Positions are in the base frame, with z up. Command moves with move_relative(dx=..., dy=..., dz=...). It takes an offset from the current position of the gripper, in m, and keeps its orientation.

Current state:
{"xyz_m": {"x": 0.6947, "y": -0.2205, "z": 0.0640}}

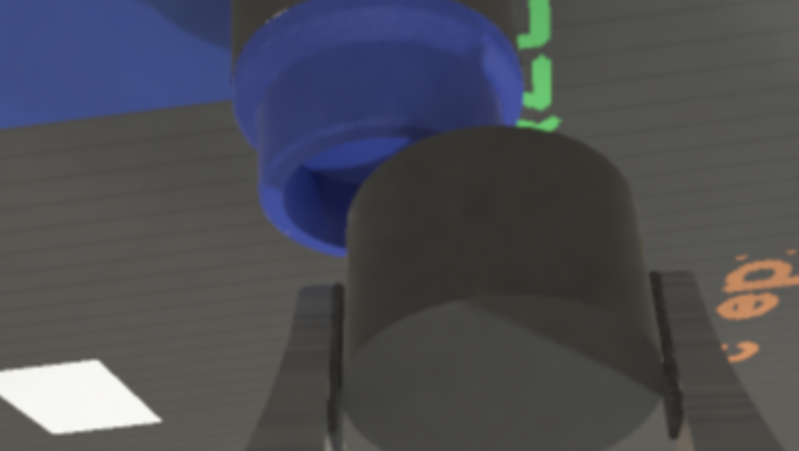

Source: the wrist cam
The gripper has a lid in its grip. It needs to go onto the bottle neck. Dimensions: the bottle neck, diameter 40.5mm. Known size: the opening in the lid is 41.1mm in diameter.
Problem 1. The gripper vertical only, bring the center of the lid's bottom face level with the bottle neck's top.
move_relative(dx=0.0000, dy=0.0000, dz=-0.0117)
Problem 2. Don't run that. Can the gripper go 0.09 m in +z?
move_relative(dx=0.0000, dy=0.0000, dz=0.0900)
